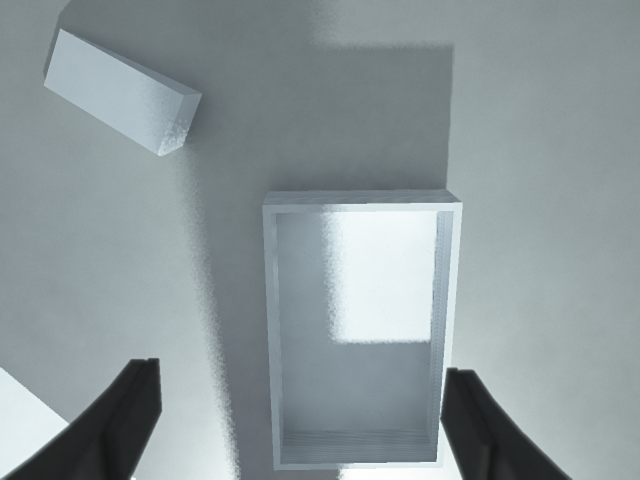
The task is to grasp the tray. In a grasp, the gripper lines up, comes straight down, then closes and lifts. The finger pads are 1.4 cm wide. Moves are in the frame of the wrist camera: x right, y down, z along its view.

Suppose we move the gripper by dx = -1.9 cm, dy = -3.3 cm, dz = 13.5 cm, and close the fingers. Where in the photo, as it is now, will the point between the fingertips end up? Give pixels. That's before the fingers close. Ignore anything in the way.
[273, 239]

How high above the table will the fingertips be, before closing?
3.5 cm

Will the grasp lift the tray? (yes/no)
no

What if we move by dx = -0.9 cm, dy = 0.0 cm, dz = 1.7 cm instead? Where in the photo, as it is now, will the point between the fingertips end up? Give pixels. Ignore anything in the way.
[268, 369]

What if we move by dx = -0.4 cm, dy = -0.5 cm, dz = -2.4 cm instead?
[274, 400]

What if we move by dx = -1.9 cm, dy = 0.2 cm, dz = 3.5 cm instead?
[240, 362]
